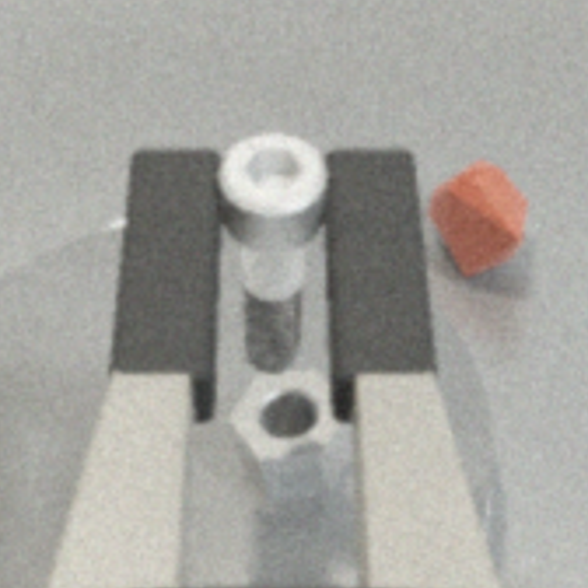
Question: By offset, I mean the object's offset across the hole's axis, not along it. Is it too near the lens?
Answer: Yes
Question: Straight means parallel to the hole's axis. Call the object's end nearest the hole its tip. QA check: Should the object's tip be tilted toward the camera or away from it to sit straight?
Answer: The tip should be tilted 6° toward the camera.
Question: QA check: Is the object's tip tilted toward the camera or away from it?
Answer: The tip is tilted 6° away from the camera.
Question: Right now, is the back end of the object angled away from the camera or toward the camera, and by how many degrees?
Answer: Toward the camera, 6 degrees
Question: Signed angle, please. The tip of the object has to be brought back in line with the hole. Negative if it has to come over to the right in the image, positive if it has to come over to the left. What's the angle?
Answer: -6°
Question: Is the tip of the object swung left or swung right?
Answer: It's swung left.
